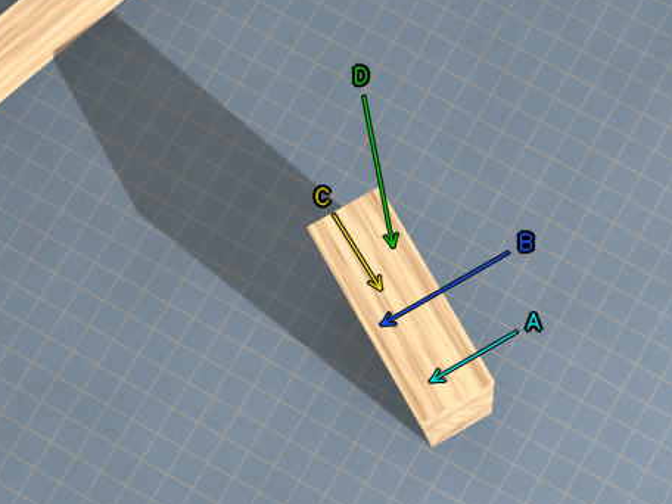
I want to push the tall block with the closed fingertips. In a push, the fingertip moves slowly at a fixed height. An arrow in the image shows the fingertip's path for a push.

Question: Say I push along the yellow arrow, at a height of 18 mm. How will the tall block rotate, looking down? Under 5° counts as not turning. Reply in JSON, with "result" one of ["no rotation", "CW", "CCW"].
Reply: {"result": "no rotation"}
